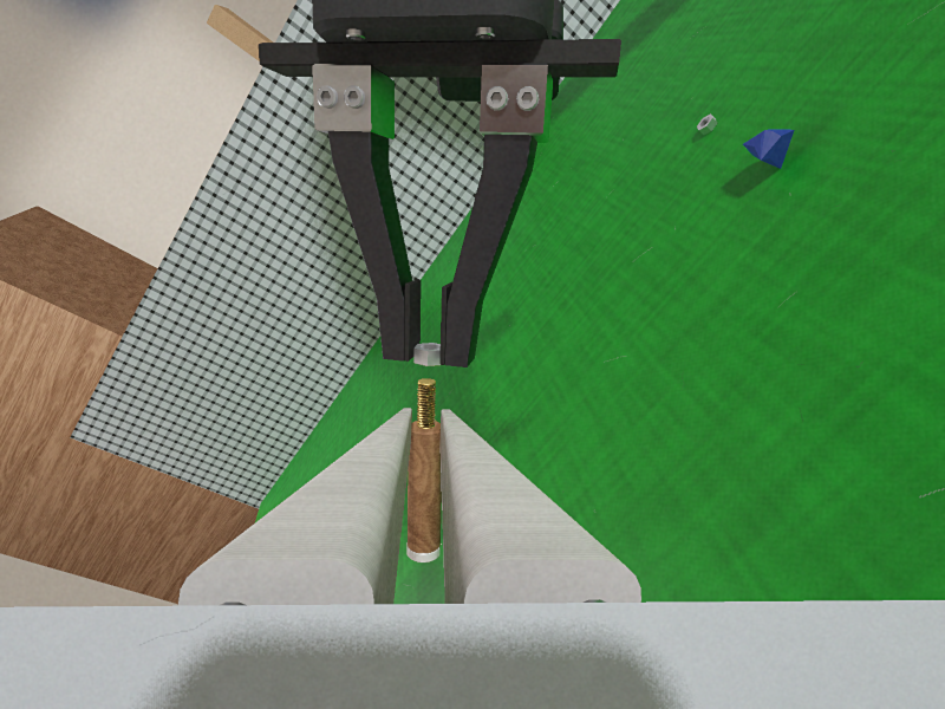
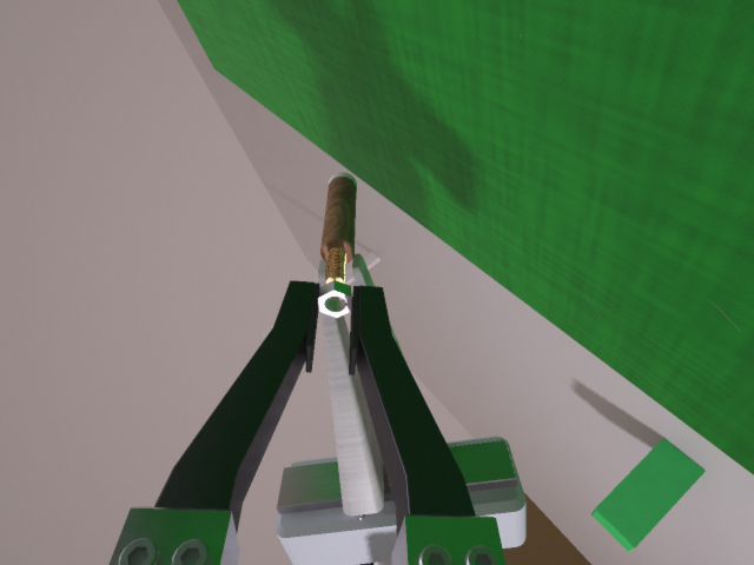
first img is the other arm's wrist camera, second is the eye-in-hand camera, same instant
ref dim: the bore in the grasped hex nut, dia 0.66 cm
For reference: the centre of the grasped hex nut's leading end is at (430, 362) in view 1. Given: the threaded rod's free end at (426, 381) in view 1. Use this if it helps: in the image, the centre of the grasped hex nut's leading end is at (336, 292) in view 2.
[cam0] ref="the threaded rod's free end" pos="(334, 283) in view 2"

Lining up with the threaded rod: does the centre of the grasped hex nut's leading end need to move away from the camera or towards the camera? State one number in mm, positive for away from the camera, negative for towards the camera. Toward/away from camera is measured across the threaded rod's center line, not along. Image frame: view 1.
-1.2
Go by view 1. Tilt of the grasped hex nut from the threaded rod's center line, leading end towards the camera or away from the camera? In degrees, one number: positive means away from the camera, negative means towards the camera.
0
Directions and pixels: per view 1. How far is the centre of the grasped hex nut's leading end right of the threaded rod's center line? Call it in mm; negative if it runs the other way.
1.0
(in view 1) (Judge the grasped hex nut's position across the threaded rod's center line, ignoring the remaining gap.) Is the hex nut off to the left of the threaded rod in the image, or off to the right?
It's off to the right.
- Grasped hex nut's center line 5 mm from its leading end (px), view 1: (430, 347)
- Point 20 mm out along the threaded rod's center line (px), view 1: (427, 320)
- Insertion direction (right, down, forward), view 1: [-0.04, 0.96, 0.27]
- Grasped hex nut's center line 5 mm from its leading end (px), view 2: (335, 304)
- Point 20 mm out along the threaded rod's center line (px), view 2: (331, 329)
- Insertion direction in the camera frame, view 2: [-0.02, -0.64, 0.77]
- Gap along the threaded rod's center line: 6.1 mm
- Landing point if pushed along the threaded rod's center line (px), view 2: (337, 279)
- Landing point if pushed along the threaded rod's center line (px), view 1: (429, 380)
